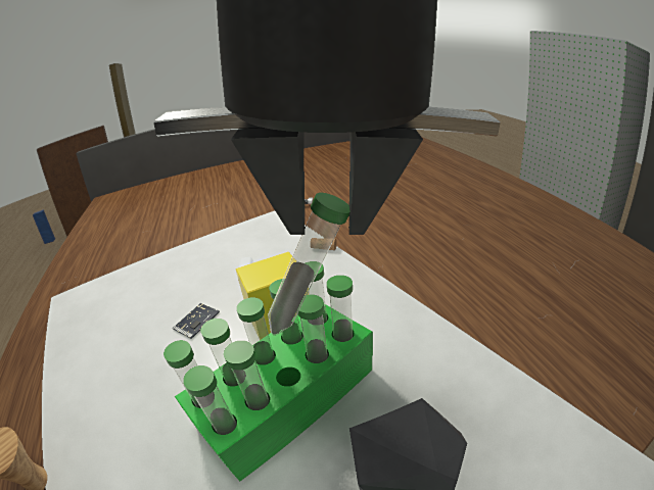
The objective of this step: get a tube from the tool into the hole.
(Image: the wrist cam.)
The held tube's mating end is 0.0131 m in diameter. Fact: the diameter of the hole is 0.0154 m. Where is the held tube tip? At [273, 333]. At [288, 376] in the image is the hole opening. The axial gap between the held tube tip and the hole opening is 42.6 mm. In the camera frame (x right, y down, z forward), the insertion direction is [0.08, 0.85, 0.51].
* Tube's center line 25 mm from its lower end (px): [289, 299]
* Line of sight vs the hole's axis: 38°
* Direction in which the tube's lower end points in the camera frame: [-0.38, 0.80, 0.46]
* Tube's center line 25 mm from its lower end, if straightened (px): [264, 296]
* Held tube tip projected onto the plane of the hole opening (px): [286, 381]
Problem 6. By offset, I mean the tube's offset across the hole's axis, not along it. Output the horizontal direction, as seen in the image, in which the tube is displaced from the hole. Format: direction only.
left
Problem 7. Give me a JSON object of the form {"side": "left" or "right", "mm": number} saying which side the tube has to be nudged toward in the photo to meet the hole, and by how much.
{"side": "right", "mm": 1.9}
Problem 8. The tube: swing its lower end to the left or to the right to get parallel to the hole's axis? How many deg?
26° right
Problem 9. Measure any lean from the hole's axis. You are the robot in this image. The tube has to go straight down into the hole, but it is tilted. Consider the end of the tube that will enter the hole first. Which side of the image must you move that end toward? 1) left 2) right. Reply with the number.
2
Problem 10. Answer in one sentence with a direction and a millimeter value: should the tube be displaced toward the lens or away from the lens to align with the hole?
It should be displaced 3.6 mm away from the lens.
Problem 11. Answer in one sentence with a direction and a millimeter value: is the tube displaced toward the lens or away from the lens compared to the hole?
It is displaced 3.6 mm toward the lens.
